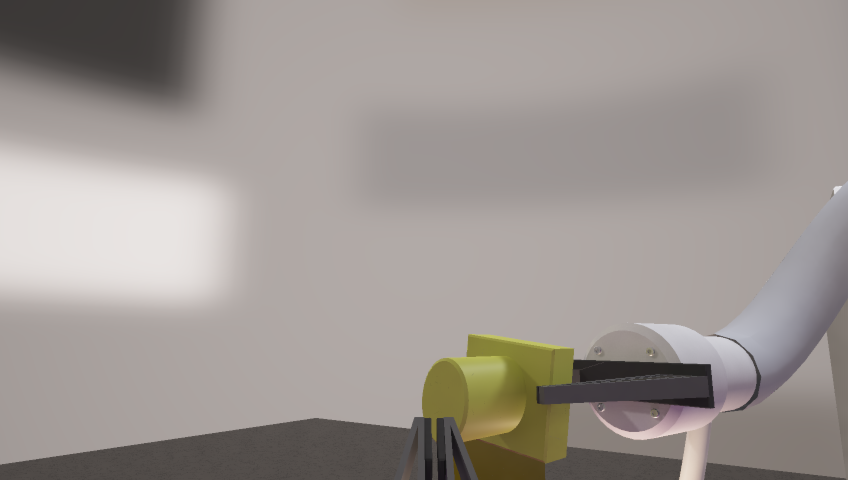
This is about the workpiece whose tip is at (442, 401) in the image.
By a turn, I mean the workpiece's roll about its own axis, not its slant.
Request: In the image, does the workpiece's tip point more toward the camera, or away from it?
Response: toward
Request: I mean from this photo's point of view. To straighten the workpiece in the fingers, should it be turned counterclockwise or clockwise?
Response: counterclockwise
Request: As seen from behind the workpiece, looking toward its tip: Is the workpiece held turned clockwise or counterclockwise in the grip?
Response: counterclockwise
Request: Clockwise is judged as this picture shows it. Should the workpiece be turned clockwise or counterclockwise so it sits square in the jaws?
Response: counterclockwise
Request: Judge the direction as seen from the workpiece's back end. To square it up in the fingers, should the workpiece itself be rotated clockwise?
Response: yes
